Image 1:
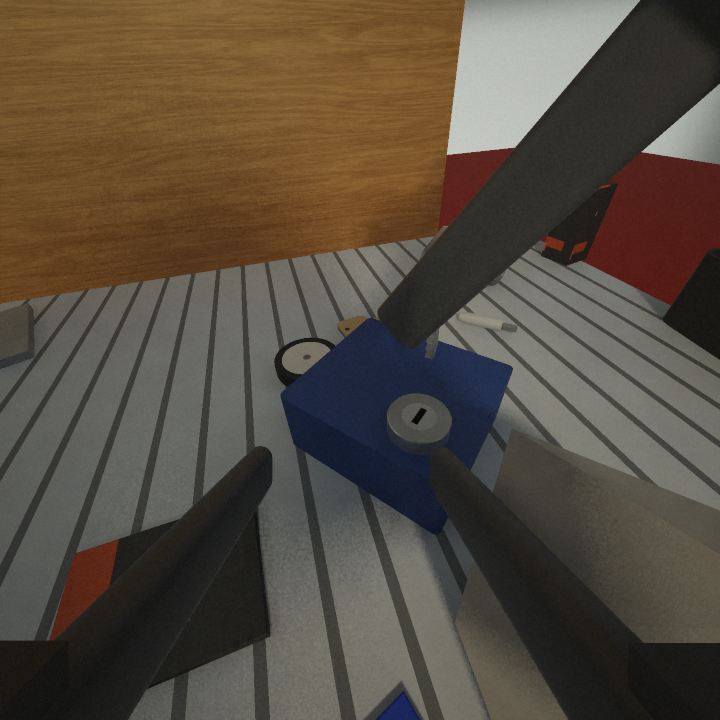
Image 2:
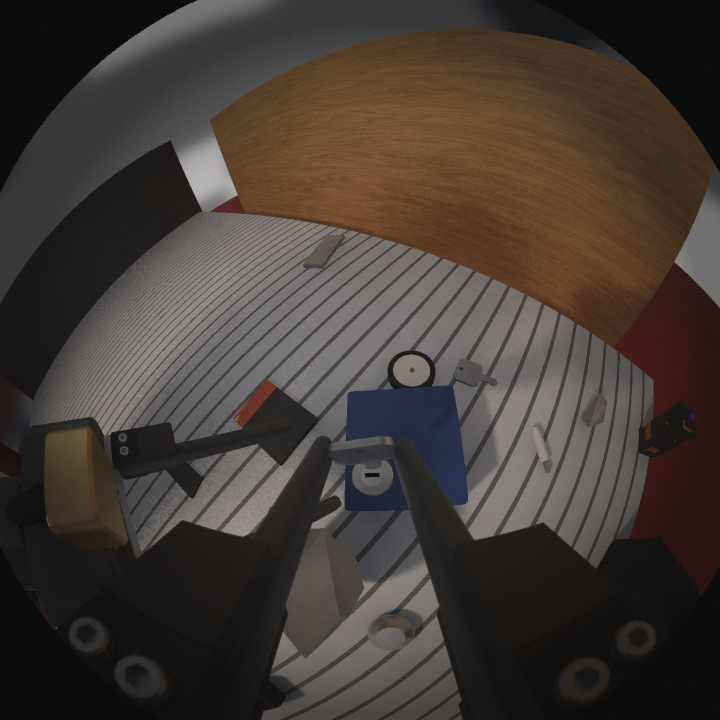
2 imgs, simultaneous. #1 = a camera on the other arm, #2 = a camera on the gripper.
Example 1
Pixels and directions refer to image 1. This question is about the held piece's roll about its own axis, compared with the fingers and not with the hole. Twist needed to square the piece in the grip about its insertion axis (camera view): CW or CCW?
CW
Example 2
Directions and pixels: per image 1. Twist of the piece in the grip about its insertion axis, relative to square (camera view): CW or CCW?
CCW
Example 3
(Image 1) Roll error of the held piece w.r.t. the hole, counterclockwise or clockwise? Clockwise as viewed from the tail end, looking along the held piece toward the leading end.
counterclockwise
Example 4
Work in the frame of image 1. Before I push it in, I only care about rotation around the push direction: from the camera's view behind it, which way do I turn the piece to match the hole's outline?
Clockwise
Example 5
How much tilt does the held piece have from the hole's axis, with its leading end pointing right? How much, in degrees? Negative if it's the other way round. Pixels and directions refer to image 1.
3
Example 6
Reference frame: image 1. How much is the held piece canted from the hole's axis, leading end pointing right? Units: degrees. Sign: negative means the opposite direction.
3
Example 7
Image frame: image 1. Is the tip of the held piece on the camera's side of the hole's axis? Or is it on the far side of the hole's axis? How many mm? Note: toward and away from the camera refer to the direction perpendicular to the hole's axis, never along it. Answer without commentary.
4 mm to the far side
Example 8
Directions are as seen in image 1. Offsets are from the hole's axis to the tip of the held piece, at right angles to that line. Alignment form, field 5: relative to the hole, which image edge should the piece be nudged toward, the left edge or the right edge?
Left edge
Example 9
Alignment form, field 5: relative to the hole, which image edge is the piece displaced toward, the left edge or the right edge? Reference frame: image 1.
Right edge
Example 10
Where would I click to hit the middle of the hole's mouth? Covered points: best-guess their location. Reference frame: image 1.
(419, 416)
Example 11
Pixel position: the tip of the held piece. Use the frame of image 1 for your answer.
(430, 357)
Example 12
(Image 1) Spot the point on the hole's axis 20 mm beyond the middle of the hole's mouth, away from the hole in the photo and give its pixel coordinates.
(423, 382)
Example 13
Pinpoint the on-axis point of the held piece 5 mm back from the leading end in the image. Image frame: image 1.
(431, 346)
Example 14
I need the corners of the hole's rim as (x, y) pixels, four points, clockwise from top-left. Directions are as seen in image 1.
(421, 407), (427, 410), (417, 424), (411, 421)
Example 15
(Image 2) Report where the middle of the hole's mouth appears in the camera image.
(372, 475)
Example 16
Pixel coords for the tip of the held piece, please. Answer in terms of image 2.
(374, 467)
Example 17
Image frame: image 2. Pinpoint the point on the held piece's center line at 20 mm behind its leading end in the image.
(367, 458)
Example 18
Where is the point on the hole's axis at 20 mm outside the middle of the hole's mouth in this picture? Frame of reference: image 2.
(368, 470)
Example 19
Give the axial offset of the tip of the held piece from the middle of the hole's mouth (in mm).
30
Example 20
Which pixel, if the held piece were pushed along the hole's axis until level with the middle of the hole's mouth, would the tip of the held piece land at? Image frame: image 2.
(378, 474)
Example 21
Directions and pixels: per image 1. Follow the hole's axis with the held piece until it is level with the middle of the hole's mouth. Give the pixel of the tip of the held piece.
(423, 410)
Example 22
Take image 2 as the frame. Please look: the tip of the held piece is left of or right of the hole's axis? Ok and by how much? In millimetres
4 mm right
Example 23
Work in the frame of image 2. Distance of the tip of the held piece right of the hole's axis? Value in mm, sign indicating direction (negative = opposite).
4
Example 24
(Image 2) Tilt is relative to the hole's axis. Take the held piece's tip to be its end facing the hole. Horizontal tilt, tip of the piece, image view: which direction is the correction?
Left
